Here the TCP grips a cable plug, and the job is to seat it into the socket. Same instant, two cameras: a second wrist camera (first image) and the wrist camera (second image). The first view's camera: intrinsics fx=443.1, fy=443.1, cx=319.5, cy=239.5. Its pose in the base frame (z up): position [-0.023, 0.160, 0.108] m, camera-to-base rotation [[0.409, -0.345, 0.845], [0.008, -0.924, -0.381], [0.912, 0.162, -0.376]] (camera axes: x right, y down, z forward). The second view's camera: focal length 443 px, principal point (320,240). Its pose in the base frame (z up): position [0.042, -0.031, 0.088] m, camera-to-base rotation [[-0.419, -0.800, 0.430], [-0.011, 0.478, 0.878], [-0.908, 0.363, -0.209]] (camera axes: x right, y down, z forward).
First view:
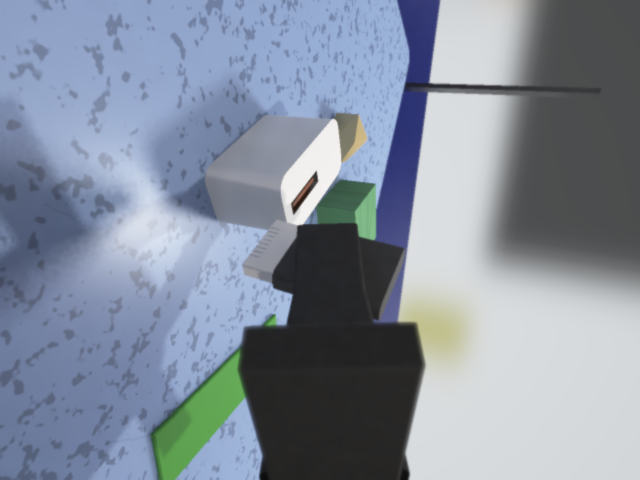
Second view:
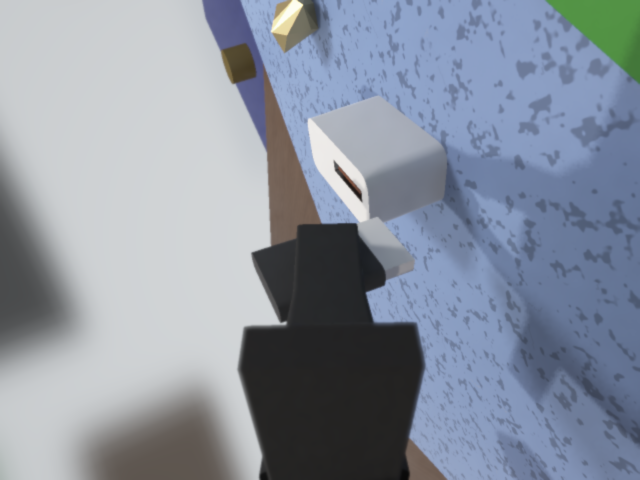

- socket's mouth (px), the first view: (305,191)
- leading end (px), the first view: (260,246)
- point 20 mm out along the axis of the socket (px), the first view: (352,198)
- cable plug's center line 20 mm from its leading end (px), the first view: (314,261)
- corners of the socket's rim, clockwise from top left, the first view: (316,169), (318,181), (293,215), (290,203)
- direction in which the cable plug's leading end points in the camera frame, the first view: [-0.92, -0.24, 0.31]
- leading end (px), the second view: (395,242)
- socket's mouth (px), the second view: (347,180)
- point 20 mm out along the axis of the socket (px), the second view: (300,197)
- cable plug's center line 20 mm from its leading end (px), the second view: (341,260)
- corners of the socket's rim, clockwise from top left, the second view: (333,158), (361,191), (362,203), (334,170)
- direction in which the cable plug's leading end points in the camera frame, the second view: [0.92, -0.29, 0.28]
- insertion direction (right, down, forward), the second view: [0.91, -0.36, 0.21]
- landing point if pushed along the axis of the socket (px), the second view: (396,241)
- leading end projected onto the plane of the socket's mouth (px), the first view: (259,245)

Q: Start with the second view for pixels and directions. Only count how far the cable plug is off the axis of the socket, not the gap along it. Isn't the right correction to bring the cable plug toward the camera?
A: No

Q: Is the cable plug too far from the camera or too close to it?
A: Too close to the camera, by 25 mm.

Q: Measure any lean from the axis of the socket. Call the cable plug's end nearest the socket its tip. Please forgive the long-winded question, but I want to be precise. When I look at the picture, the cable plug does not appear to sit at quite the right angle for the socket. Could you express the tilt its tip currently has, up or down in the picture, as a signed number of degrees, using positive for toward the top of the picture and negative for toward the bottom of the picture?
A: -4°

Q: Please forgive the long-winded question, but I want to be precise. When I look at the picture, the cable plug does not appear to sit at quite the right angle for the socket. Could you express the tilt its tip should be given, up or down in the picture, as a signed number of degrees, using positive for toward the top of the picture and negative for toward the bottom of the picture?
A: +4°

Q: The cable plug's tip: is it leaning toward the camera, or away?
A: away

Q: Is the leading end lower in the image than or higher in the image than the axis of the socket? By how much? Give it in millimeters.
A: lower, 27 mm

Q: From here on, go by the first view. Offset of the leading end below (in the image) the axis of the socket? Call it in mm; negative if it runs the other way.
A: 22
